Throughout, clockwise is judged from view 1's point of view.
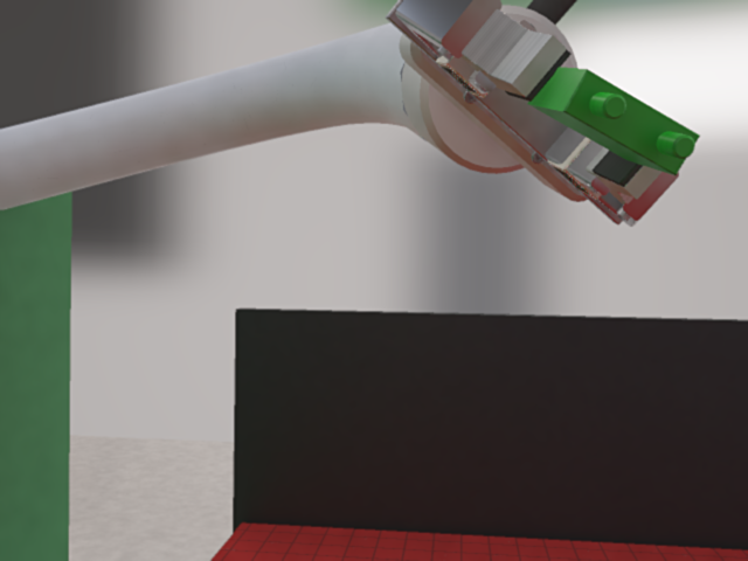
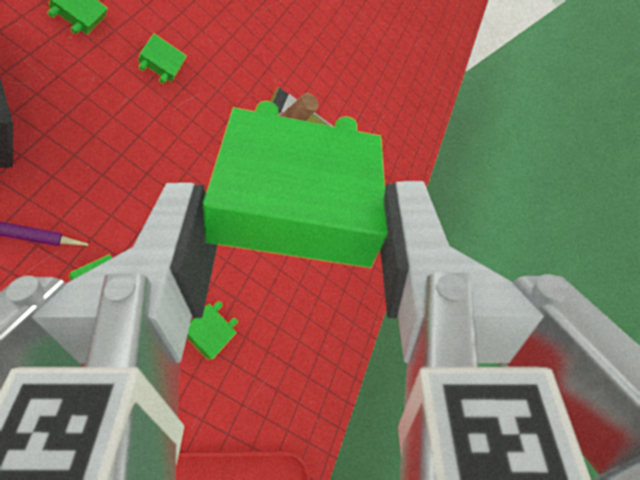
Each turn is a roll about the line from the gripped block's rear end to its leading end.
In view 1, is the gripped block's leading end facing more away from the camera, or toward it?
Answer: Toward
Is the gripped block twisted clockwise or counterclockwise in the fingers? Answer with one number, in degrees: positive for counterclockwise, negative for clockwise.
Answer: 11.8
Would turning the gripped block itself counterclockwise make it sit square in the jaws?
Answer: No
